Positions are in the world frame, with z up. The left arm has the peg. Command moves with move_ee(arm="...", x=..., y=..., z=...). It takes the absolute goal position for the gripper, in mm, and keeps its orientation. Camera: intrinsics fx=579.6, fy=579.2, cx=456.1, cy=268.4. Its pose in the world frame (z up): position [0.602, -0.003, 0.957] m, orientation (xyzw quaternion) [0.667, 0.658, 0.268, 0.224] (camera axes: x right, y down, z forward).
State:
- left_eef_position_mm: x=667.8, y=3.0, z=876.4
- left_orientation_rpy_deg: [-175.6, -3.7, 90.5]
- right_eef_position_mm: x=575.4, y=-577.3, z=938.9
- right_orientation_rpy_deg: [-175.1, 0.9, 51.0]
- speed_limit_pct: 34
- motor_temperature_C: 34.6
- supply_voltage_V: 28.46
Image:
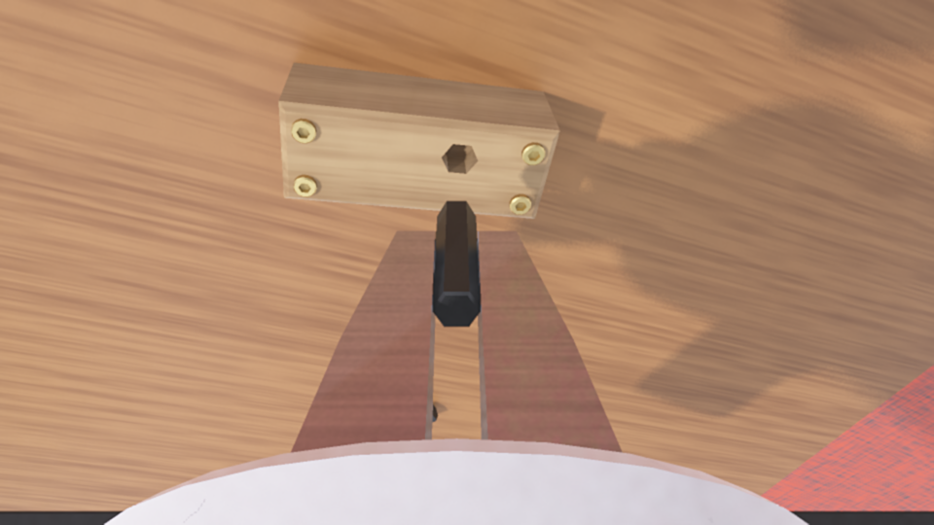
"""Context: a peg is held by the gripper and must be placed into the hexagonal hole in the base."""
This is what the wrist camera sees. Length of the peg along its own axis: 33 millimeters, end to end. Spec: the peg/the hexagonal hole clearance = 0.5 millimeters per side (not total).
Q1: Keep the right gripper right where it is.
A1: move_ee(arm="right", x=575.4, y=-577.3, z=938.9)
